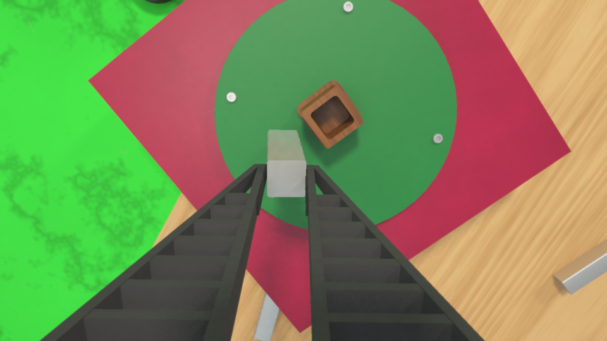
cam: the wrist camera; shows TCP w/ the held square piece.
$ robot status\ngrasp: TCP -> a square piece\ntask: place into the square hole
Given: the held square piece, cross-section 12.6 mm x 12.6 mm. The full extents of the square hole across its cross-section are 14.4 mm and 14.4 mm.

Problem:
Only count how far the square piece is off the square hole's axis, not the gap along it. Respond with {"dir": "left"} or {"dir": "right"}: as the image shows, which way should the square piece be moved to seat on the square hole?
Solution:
{"dir": "right"}
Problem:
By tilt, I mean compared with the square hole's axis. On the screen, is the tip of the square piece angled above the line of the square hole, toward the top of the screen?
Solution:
Yes
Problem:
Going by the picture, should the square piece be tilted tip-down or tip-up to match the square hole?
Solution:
tip-down
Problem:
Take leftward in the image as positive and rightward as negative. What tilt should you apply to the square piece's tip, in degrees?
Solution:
-4°
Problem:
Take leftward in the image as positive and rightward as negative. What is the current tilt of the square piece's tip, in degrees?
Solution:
4°
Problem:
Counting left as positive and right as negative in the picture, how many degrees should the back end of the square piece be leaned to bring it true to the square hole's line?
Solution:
4°
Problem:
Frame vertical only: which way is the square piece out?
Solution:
Toward the bottom
